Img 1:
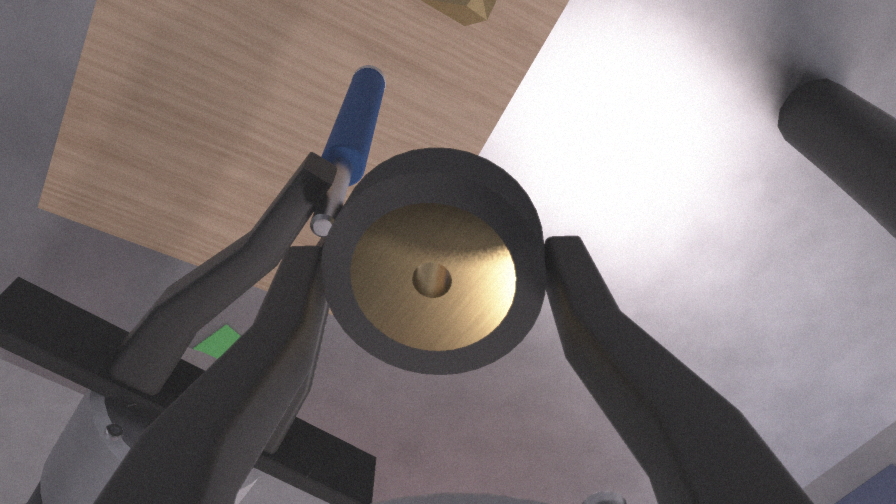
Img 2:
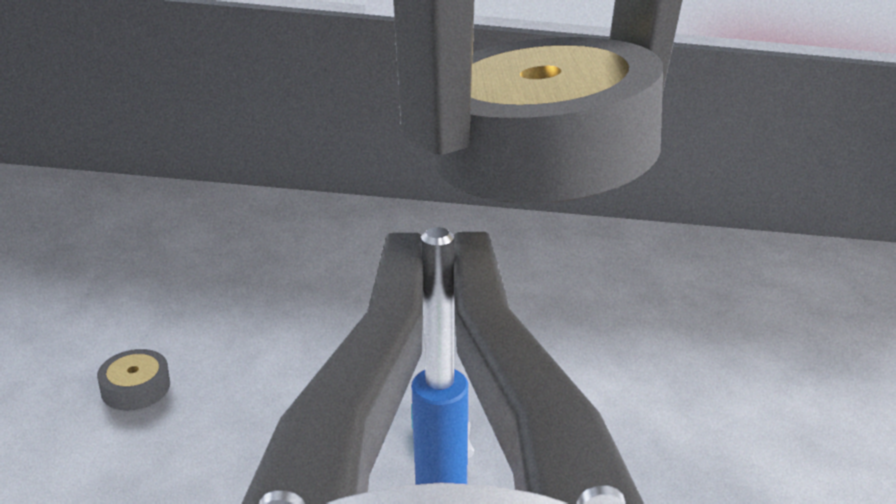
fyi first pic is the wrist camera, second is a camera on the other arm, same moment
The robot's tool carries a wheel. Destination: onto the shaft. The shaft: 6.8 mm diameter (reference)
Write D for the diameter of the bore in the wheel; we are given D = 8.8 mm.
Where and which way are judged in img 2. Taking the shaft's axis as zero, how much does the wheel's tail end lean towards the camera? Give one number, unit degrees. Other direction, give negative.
1.0

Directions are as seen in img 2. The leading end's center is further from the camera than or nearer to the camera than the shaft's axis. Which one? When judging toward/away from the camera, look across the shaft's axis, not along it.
Further

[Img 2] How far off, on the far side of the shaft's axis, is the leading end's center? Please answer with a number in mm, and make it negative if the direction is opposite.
19.4

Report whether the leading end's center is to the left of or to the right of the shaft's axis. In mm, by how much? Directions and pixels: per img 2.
22.8 mm right
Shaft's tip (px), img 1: (322, 227)
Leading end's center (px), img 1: (440, 245)
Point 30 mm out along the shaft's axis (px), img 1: (303, 289)
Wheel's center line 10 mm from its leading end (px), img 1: (436, 263)
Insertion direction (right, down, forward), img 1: [0.00, -0.48, 0.88]
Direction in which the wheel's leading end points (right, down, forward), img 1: [0.10, -0.42, 0.90]
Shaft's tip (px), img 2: (437, 232)
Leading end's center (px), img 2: (545, 152)
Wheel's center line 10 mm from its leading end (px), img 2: (542, 110)
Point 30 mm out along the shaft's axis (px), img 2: (435, 94)
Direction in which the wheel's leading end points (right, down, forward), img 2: [0.13, 0.85, 0.52]
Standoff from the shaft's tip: 10.4 mm
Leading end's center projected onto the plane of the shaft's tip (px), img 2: (542, 194)
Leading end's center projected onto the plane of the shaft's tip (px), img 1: (440, 226)

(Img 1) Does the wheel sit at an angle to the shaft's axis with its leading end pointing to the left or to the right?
Right

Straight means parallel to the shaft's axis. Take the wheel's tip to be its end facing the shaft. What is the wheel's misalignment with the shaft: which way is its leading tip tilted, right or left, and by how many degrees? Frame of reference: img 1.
Right, 6.2 degrees
